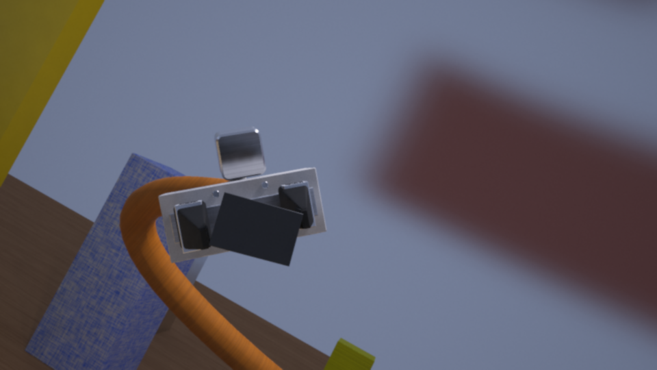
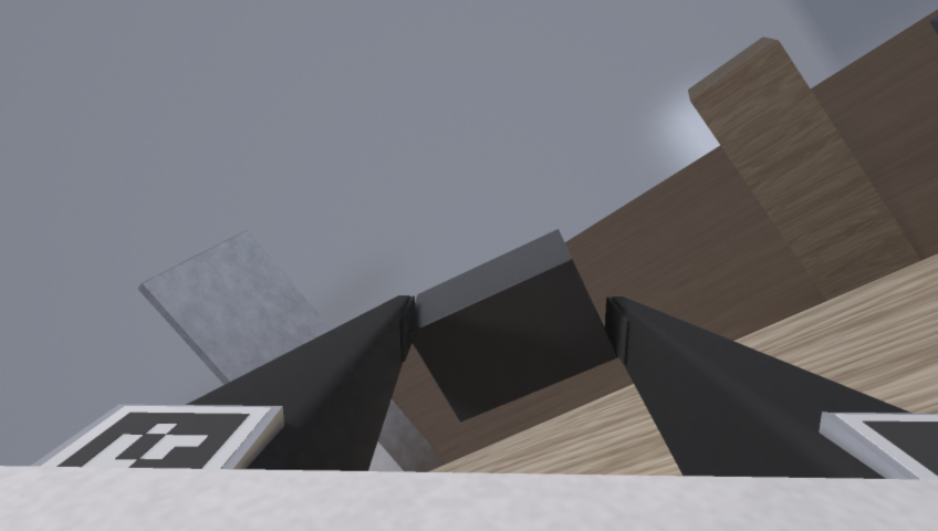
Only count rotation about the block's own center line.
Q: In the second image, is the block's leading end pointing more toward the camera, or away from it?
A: away
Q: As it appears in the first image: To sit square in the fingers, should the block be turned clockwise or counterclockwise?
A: counterclockwise
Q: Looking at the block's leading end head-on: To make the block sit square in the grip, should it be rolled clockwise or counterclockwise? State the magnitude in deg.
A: 27° counterclockwise
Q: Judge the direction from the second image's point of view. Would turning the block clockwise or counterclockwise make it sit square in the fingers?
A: clockwise
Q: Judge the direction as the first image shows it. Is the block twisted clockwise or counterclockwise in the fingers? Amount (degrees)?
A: 27° clockwise
